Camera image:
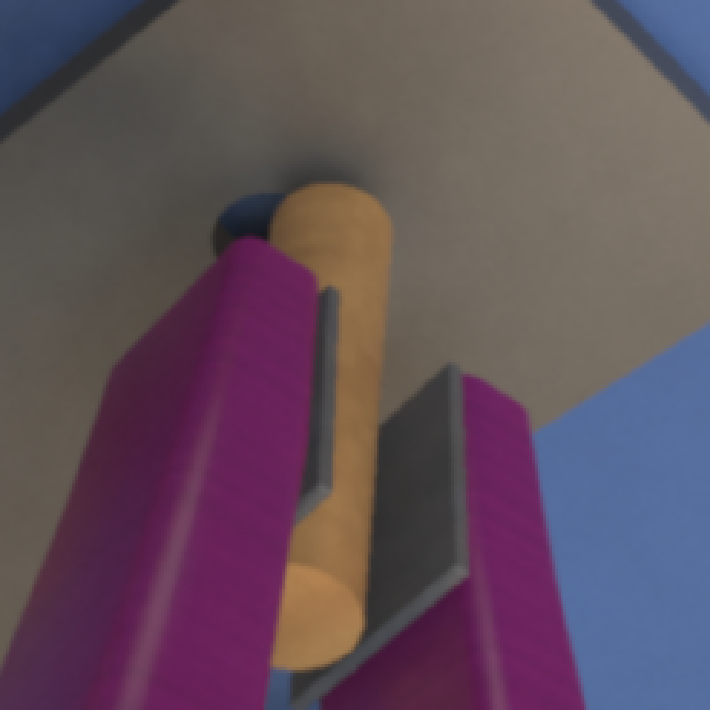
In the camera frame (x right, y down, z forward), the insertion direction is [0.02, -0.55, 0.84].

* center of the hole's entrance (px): [273, 242]
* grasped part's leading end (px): [332, 232]
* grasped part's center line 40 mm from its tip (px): [294, 565]
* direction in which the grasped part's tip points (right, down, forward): [0.07, -0.55, 0.84]
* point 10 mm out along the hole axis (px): [267, 312]
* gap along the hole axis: 4.1 mm
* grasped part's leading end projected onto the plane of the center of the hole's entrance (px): [333, 204]
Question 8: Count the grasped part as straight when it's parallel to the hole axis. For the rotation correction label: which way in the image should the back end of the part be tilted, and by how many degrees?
Right, 2°
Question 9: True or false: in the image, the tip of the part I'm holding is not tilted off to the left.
True
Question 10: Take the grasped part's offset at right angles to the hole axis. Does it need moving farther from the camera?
Yes.
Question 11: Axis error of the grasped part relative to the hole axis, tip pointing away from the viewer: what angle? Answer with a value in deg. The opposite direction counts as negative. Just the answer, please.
0
